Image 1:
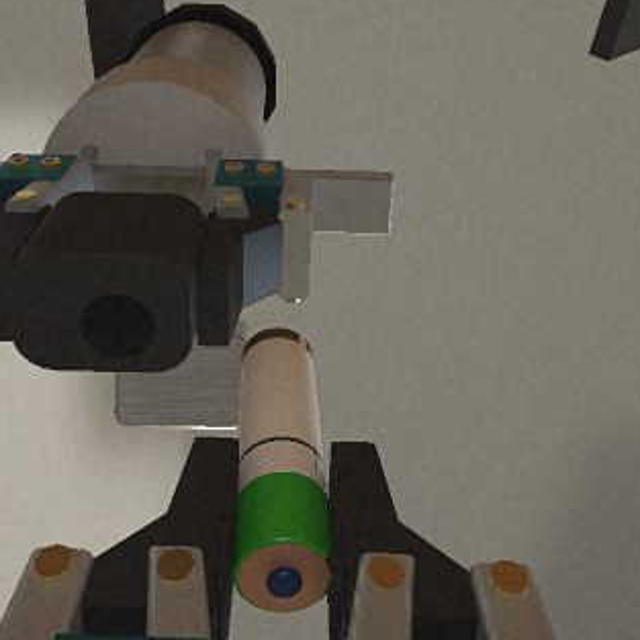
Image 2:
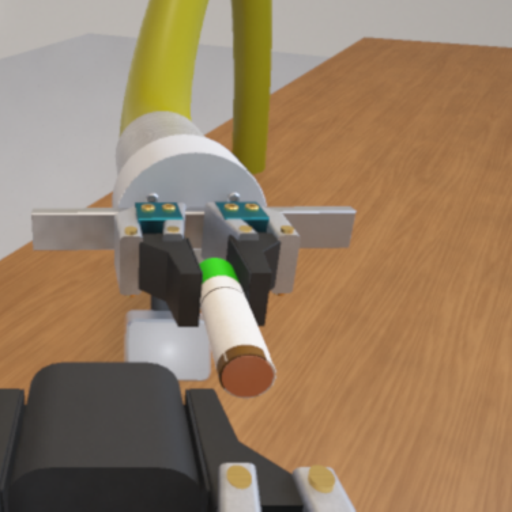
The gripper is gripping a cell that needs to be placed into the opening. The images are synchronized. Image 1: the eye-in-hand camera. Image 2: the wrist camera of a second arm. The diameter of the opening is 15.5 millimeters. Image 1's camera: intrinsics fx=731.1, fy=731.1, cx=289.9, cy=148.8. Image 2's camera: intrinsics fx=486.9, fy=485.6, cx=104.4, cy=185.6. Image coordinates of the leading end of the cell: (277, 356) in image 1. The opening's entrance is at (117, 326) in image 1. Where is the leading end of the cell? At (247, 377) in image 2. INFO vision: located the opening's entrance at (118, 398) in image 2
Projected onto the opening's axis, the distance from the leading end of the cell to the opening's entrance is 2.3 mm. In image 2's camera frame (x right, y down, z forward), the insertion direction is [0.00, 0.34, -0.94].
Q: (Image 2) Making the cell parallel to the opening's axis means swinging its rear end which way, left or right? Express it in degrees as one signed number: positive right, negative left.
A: -2
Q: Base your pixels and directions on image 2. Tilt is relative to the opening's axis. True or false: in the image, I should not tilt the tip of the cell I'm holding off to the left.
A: True
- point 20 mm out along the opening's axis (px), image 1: (92, 392)
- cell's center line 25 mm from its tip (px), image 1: (279, 446)
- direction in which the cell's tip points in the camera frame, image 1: [-0.04, -0.36, 0.93]
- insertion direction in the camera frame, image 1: [0.00, -0.36, 0.93]
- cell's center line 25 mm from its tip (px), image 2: (227, 318)
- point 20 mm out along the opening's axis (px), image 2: (116, 346)
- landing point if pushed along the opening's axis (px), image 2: (250, 383)
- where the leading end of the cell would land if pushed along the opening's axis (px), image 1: (277, 349)
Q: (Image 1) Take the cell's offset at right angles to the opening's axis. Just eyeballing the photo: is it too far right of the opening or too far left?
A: It's too far right.
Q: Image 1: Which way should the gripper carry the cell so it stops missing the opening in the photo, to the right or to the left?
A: It should carry it to the left.
